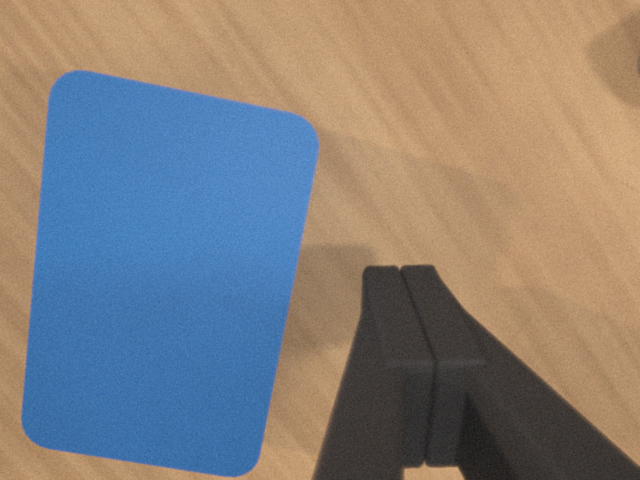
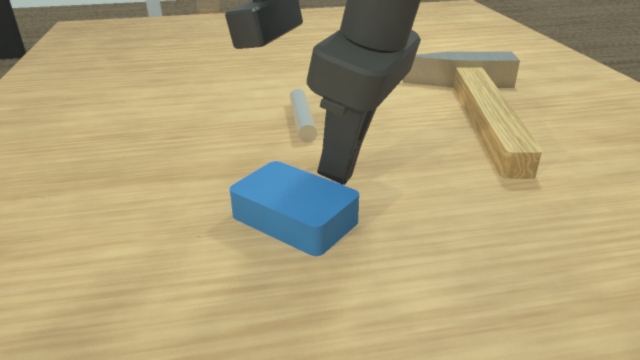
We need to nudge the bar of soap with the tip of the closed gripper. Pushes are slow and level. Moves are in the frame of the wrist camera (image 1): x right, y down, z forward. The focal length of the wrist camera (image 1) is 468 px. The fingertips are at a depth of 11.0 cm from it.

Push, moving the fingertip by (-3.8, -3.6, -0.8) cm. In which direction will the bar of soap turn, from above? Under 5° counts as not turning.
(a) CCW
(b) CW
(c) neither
a

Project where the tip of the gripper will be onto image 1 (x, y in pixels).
(226, 148)
